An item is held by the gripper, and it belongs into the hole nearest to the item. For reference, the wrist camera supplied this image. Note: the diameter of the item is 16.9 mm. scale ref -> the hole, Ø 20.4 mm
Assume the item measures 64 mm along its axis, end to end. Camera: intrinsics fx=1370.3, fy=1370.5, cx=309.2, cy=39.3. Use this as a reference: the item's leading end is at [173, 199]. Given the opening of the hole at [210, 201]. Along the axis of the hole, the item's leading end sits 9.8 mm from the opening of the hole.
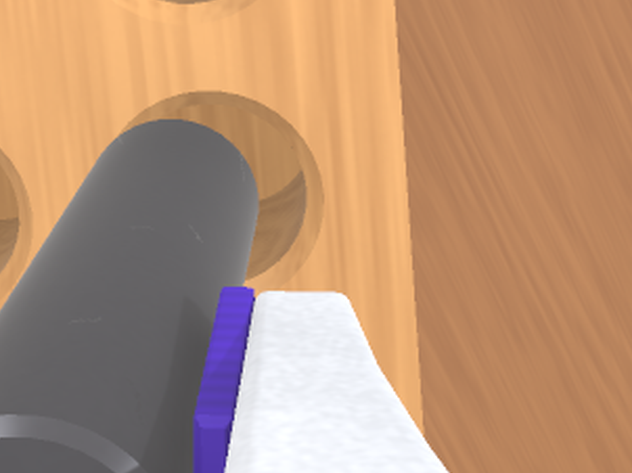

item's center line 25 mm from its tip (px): [135, 295]
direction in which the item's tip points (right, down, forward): [0.03, -0.19, 0.98]
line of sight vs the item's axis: 19.2°
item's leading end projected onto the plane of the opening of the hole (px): [185, 171]
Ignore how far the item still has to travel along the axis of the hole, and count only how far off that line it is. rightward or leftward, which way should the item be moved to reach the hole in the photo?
rightward
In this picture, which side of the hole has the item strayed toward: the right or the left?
It has strayed toward the left.
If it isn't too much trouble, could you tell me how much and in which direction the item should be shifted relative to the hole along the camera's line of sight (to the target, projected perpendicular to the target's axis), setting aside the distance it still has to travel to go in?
2 mm away from the camera
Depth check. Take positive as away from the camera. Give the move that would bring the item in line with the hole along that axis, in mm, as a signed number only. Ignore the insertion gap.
+2
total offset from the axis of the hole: 4 mm
